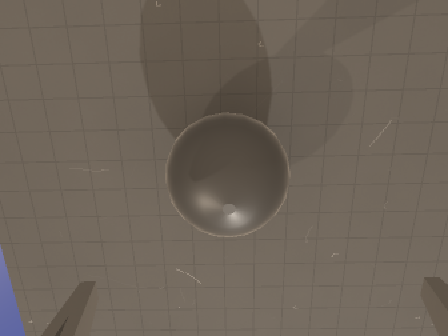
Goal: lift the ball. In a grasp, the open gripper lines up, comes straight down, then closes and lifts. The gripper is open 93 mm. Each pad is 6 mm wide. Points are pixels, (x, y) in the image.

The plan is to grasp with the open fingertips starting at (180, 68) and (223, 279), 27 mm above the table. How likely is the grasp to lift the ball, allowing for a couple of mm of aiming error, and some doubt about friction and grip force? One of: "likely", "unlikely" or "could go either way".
likely
